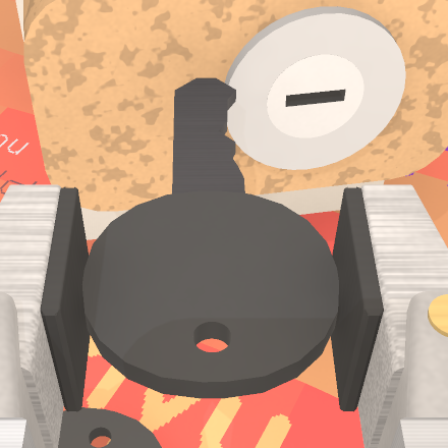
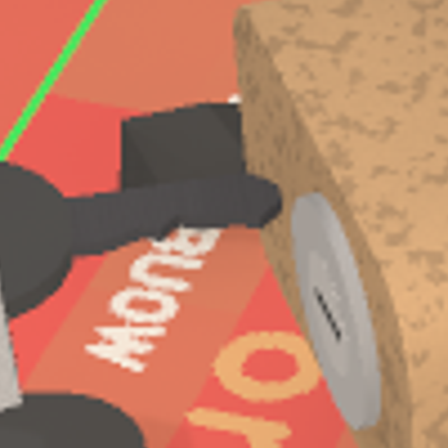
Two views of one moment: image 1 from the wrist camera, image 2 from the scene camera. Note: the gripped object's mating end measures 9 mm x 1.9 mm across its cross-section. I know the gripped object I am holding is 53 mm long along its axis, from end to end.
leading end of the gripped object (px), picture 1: (206, 83)
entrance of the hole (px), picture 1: (315, 97)
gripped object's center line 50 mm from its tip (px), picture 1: (212, 368)
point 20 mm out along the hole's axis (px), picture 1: (353, 184)
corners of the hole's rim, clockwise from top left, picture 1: (286, 95), (345, 88), (344, 100), (285, 106)
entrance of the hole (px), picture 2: (328, 313)
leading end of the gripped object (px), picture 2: (280, 197)
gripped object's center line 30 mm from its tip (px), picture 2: (27, 233)
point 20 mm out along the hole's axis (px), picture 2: (162, 354)
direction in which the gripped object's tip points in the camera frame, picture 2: [0.98, -0.16, 0.14]
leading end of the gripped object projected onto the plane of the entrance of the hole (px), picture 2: (283, 197)
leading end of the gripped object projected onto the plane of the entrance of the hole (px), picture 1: (205, 82)
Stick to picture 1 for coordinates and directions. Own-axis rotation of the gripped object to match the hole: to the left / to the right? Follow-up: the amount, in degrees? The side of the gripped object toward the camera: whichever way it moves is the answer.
left, 0.5 degrees
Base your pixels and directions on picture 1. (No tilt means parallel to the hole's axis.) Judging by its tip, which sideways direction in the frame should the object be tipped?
Left
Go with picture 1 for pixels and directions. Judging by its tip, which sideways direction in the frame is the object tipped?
Right
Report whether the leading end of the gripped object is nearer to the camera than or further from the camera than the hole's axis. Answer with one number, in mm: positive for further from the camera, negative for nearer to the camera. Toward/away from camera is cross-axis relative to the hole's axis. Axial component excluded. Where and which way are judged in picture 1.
-9.9
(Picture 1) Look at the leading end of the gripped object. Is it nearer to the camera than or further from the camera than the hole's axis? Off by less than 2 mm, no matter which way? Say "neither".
nearer
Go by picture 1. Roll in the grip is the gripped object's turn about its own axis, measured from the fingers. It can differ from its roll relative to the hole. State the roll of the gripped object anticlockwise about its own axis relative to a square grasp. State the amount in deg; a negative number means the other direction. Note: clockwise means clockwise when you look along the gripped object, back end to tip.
0.0
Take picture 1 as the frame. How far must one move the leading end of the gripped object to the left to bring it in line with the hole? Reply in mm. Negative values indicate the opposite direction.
-14.3
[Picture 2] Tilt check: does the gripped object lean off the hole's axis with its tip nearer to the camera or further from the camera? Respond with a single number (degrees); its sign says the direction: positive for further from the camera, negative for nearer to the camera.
-6.6
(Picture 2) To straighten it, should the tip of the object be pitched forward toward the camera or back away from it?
The tip should be pitched back away from the camera.
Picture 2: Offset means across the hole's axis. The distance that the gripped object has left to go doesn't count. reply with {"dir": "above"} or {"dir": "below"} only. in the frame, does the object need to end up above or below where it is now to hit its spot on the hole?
{"dir": "below"}
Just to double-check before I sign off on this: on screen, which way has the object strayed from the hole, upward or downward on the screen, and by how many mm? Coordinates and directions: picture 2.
Upward, 14.4 mm
